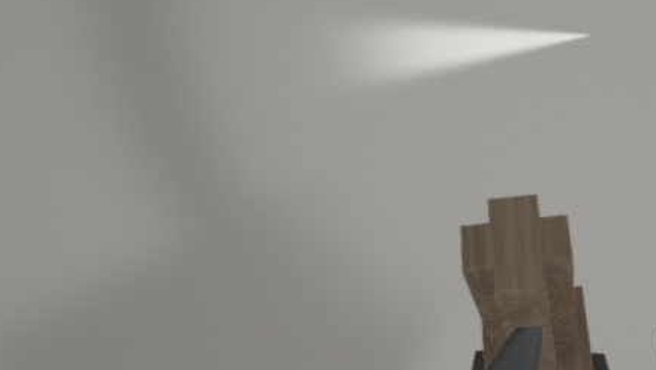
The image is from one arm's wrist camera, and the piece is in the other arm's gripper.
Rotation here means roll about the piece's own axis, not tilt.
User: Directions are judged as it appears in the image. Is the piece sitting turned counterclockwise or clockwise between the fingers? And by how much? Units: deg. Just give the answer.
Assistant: 8° counterclockwise
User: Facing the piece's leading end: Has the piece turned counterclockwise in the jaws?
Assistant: Yes
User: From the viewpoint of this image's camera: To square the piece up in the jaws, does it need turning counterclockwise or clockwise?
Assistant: Clockwise
